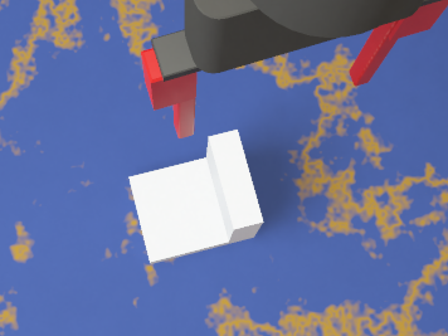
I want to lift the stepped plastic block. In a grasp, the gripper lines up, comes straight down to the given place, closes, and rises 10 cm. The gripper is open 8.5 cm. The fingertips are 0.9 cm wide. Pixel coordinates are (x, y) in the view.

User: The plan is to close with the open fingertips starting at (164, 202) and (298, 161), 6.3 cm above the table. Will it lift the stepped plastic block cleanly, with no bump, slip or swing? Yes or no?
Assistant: Yes
